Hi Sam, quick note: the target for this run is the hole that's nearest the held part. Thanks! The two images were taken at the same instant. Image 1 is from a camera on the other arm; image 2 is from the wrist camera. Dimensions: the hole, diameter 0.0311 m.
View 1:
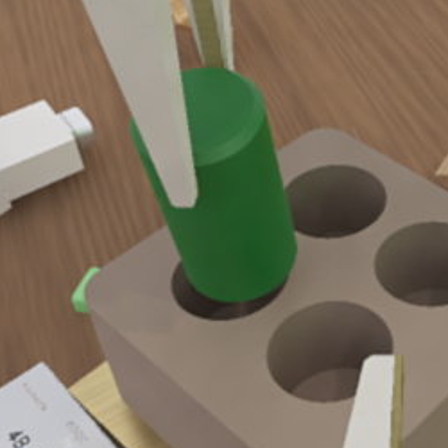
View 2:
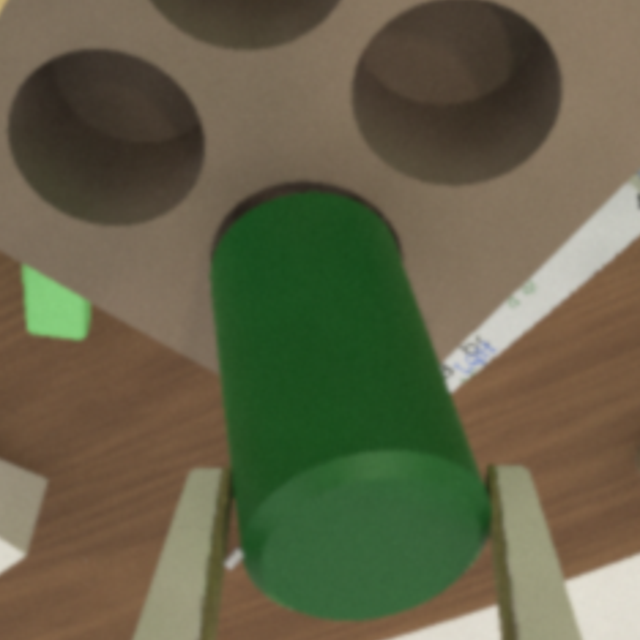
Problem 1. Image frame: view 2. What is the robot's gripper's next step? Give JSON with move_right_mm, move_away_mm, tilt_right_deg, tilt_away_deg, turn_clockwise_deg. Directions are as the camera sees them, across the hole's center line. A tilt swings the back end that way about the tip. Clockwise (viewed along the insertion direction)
{"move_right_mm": 0.5, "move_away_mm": 4.2, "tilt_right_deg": -10, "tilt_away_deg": 2, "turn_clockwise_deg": 0}
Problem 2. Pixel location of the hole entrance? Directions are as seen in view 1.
(230, 275)
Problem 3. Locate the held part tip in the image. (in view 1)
(242, 257)
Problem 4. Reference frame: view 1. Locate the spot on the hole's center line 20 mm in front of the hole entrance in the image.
(218, 221)
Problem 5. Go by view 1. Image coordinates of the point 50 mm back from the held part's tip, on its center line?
(203, 132)
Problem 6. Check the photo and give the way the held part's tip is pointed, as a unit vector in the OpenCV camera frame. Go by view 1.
[0.03, 0.65, 0.76]
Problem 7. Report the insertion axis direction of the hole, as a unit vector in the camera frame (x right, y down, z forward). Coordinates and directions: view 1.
[0.03, 0.77, 0.63]
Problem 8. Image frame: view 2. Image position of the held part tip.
(303, 267)
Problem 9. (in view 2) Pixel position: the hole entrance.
(307, 264)
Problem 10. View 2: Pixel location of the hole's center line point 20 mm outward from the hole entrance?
(301, 343)
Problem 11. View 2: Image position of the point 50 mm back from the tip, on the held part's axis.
(360, 505)
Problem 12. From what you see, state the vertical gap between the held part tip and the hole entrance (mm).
7 mm
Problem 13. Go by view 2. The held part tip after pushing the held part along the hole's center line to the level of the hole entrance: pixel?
(305, 242)
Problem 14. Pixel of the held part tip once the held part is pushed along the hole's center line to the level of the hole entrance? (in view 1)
(246, 275)
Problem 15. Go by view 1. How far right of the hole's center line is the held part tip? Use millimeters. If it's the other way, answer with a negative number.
+4
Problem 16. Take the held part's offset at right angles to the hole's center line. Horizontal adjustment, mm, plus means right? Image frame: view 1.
-4 mm
